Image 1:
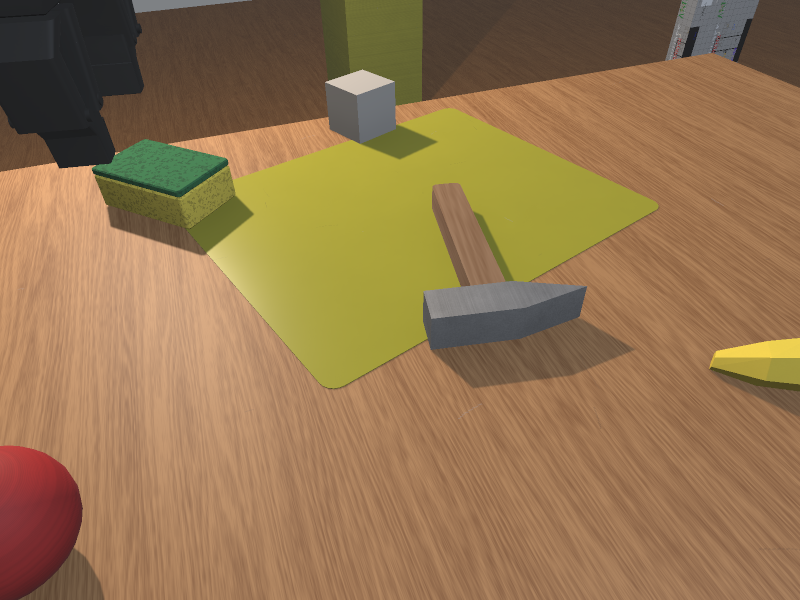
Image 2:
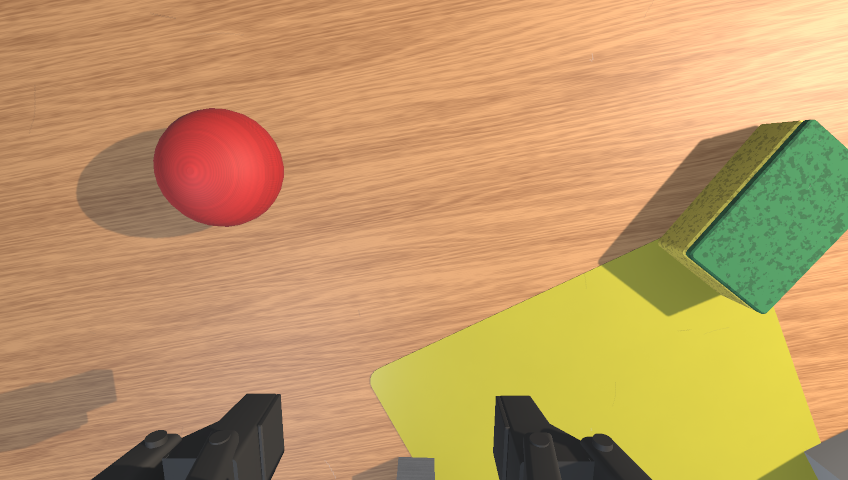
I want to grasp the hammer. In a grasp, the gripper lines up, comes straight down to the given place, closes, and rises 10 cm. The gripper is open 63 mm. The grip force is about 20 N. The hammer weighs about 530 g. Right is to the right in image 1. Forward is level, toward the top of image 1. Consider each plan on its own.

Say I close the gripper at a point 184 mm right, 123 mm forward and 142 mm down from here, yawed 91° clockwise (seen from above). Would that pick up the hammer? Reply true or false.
false

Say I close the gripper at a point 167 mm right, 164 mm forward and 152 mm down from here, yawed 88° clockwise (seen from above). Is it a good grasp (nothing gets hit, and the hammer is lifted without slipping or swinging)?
No.
